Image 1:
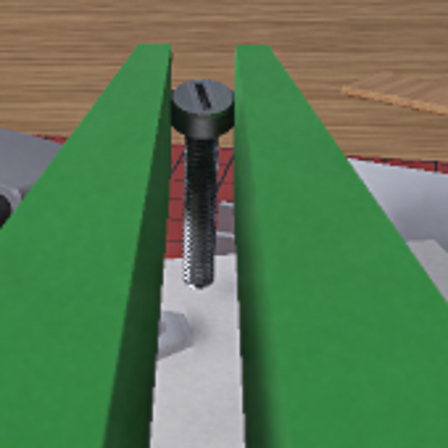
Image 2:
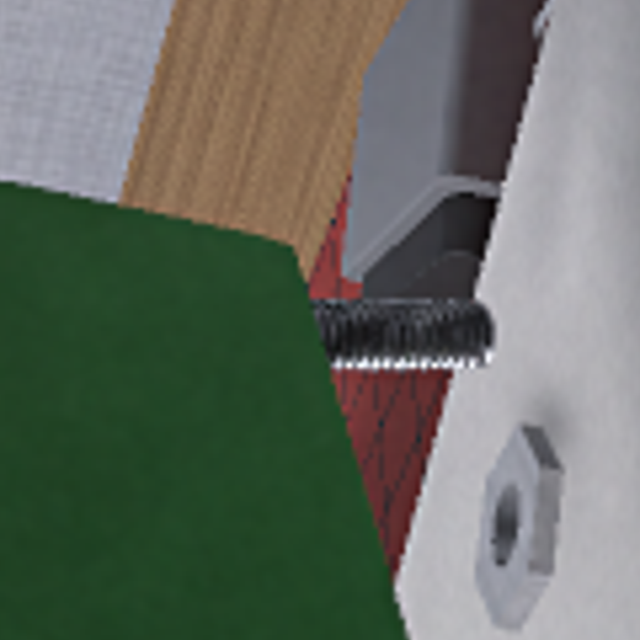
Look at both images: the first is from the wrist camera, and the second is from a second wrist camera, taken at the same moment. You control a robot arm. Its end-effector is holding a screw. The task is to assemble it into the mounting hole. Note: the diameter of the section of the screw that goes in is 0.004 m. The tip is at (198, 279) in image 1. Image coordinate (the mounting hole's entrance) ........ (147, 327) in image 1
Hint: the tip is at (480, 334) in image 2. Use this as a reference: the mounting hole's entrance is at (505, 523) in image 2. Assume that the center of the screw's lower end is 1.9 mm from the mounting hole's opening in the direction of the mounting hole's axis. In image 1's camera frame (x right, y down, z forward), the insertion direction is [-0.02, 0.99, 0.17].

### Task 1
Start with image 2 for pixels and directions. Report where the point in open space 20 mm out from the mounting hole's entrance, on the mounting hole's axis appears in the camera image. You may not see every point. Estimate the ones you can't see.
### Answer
(156, 451)
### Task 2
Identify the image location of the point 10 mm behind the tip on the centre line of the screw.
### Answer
(329, 333)
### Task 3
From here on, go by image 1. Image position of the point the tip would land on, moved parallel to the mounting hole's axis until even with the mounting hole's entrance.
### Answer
(198, 293)
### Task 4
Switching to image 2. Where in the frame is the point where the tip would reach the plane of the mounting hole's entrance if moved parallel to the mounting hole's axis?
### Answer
(511, 341)
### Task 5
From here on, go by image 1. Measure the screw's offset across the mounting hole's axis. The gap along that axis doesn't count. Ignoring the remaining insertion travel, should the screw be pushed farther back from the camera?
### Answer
No.
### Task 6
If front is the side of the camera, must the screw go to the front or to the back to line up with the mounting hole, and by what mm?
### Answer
To the front, 9.1 mm.
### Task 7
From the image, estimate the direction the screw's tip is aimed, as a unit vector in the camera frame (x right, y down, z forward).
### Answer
[-0.02, 0.87, 0.49]
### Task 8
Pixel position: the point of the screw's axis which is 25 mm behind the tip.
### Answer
(202, 111)
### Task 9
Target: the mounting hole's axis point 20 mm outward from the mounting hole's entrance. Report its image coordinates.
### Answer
(148, 160)
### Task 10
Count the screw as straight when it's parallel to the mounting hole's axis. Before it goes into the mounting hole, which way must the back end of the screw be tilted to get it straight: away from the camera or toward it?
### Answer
The back end must be tilted 20° away from the camera.
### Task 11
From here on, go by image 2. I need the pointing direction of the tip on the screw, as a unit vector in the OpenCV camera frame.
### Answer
[0.91, 0.10, 0.40]
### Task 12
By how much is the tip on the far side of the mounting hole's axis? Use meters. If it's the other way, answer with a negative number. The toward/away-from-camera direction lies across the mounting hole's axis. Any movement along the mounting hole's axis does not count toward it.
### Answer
0.0045
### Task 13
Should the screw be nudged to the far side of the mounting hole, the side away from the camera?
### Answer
No
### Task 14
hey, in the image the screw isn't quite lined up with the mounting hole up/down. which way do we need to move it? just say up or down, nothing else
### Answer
down
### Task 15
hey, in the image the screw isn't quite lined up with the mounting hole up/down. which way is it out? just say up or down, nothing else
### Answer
up
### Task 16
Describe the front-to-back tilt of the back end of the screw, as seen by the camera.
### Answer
Leaning toward the camera
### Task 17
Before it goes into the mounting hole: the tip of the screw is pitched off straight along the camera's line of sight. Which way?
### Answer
Away from the lens
